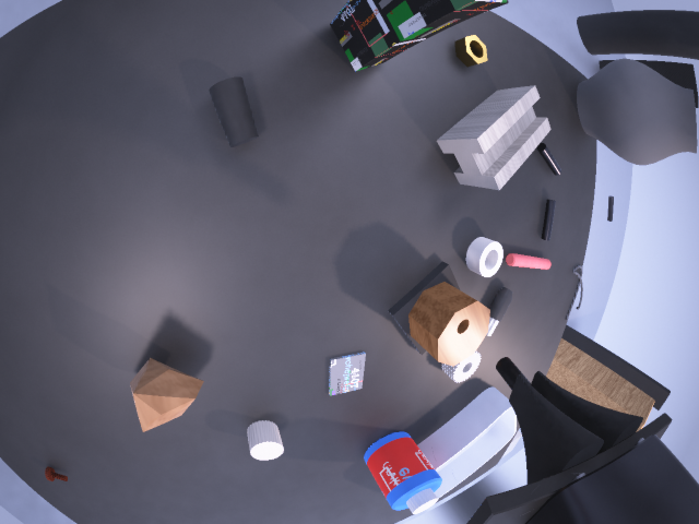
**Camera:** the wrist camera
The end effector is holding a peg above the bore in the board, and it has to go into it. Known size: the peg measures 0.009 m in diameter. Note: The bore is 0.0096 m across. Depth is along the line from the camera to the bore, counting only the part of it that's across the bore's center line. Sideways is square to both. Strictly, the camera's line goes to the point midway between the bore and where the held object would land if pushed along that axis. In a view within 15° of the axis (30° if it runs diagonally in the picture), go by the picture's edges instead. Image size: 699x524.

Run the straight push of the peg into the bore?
No. Swing the peg's back end 9 degrees toward the top of the picture and 20 degrees to the far side, pivoting on its tip. Shift the peg 3.4 mm toward the top of the picture and 4.7 mm to the near side. Then push it straight in.
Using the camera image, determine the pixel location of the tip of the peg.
(503, 364)
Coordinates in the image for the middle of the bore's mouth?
(463, 326)
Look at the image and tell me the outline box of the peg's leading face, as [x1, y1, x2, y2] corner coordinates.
[495, 357, 510, 371]
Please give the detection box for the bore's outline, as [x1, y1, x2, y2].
[457, 319, 469, 333]
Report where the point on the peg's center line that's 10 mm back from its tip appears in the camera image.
(512, 375)
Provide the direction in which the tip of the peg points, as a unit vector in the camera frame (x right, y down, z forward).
[0.00, -0.29, 0.96]
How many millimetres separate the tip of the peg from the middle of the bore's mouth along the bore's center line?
33.2 mm
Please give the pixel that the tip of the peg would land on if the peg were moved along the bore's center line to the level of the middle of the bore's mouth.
(463, 333)
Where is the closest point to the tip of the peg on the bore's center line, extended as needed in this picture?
(504, 356)
